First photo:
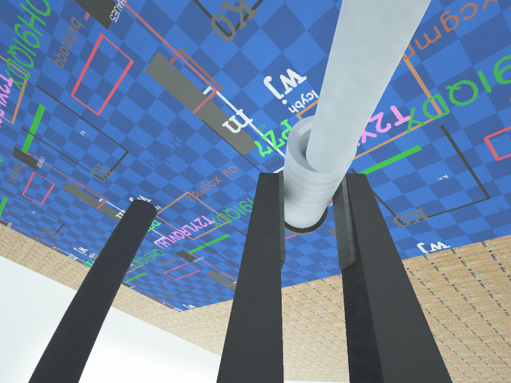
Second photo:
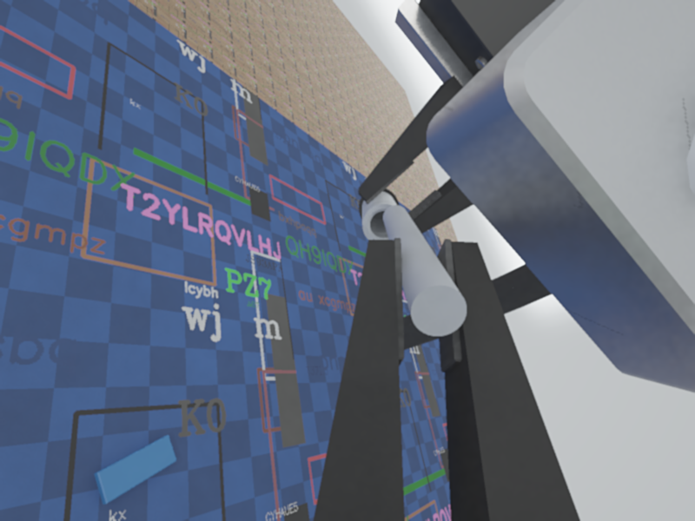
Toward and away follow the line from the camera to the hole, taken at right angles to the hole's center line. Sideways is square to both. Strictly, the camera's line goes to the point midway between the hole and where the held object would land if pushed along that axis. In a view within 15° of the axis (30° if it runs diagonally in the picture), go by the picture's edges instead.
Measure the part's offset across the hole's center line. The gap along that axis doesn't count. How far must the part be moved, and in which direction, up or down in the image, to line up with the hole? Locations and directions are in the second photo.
3.2 mm down
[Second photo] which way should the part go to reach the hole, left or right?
left
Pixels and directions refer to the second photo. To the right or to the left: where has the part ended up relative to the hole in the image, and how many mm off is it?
To the right, 3.5 mm
